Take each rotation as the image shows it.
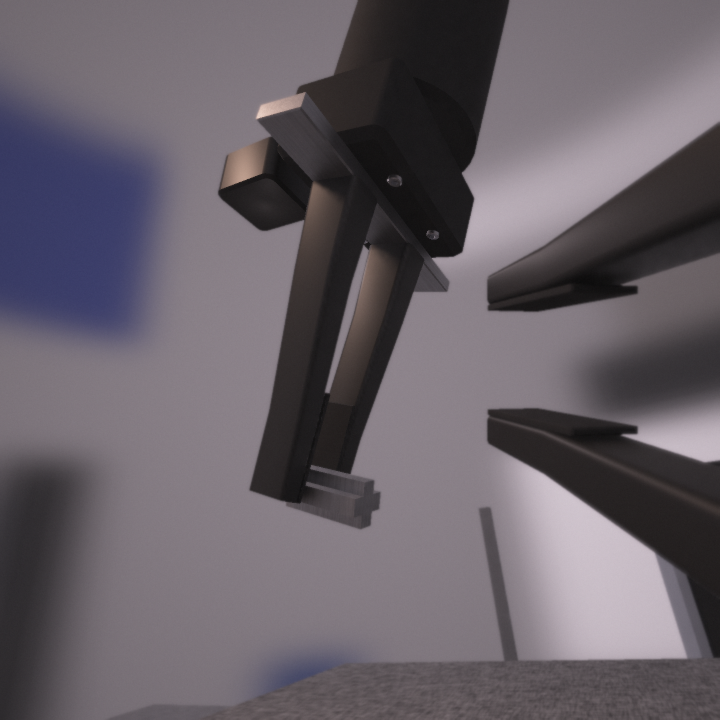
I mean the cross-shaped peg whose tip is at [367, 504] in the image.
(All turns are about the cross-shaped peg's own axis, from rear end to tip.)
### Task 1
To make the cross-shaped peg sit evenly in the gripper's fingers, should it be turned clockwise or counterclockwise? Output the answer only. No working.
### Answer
clockwise
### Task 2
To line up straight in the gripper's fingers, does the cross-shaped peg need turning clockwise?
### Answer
yes
